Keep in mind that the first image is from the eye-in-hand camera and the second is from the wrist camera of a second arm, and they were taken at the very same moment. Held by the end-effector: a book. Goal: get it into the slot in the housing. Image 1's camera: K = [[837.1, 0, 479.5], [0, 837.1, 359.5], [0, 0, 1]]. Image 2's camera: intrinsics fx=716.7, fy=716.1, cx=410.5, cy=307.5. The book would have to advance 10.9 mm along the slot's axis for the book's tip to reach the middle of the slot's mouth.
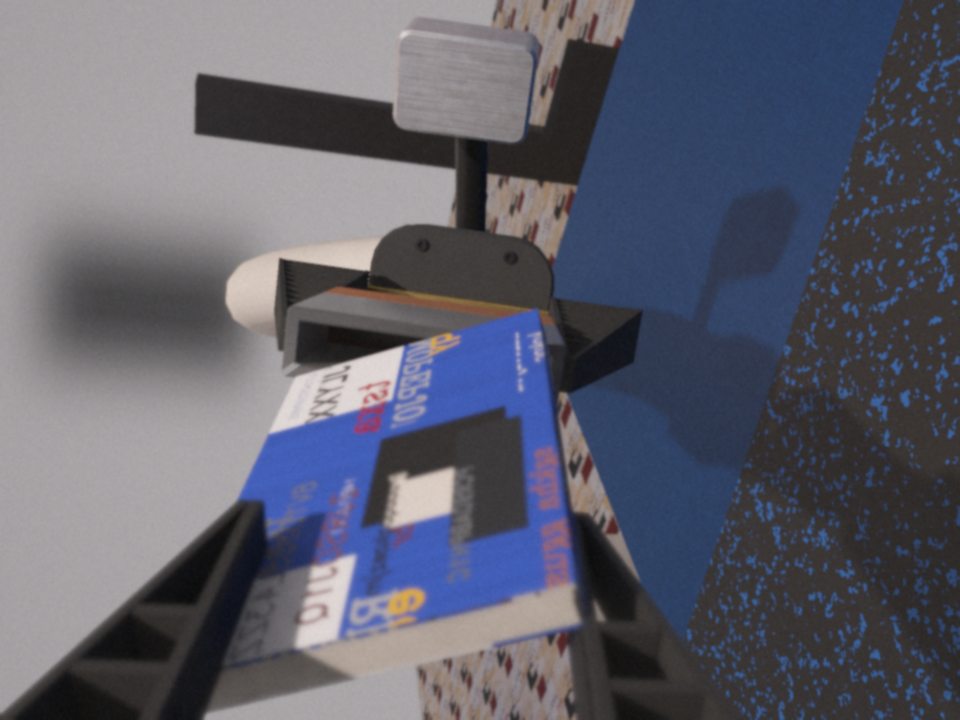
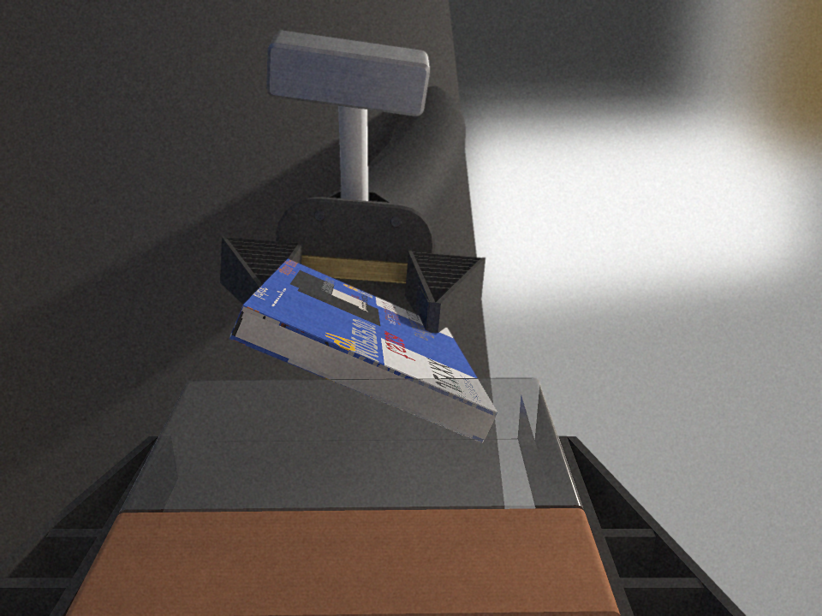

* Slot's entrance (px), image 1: (422, 360)
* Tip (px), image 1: (419, 357)
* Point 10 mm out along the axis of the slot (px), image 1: (418, 368)
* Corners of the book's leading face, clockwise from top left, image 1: (296, 376), (537, 307), (546, 337), (308, 404)
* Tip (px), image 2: (366, 376)
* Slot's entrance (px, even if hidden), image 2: (364, 416)
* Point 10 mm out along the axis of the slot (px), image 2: (366, 389)
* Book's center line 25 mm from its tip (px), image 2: (365, 349)
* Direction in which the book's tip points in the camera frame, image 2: [0.07, 0.17, -0.98]
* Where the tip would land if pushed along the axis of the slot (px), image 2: (363, 404)
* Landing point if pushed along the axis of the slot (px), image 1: (424, 349)
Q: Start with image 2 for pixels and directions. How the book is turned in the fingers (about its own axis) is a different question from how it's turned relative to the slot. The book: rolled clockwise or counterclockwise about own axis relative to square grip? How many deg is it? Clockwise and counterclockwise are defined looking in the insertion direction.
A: 19 degrees counterclockwise
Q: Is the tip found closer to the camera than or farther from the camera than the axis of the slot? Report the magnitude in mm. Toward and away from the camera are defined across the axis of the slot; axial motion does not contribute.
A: 2.6 mm closer
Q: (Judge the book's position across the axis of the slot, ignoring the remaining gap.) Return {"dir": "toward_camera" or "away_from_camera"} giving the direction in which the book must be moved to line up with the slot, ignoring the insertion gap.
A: {"dir": "away_from_camera"}
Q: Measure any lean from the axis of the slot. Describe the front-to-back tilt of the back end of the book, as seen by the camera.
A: Leaning away from the camera
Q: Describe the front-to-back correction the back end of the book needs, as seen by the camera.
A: Leaning toward the camera
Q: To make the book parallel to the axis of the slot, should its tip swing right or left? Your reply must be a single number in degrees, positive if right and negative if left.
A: -2
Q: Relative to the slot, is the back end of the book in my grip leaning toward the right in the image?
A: No
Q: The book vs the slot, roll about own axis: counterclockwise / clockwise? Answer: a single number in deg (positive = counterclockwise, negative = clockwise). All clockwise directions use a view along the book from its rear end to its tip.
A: 25
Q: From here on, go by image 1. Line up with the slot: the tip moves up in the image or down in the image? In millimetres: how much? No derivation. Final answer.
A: 2.6 mm down
